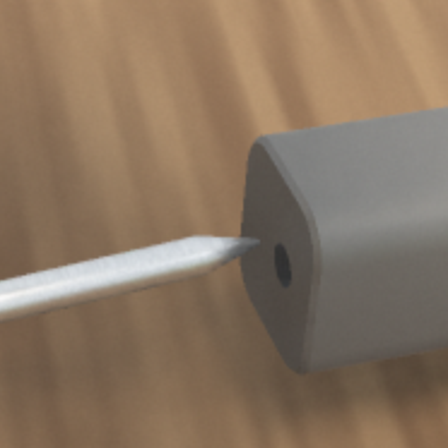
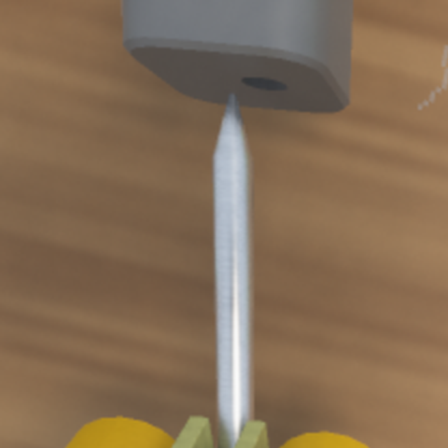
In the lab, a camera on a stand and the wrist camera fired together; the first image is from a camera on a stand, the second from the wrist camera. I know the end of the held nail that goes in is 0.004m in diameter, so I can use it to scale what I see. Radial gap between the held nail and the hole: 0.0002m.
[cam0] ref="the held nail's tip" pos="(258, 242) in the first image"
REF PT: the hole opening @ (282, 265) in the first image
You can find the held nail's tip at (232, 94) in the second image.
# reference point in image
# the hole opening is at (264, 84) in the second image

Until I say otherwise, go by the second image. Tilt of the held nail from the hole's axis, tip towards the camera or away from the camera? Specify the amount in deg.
towards, 5°
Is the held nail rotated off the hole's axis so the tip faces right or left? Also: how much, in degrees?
left, 1°
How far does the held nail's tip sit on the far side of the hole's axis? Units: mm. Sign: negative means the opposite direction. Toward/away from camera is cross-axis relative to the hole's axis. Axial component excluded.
-0.1
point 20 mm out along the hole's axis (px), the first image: (86, 298)
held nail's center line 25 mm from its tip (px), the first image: (13, 299)
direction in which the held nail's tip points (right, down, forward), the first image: [0.96, -0.21, 0.17]
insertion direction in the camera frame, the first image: [0.96, -0.14, 0.23]
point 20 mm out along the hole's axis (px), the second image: (261, 289)
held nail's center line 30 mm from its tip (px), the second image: (235, 394)
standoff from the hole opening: 1.4 mm
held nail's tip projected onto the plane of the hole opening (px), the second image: (232, 78)
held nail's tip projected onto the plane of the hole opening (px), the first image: (272, 239)
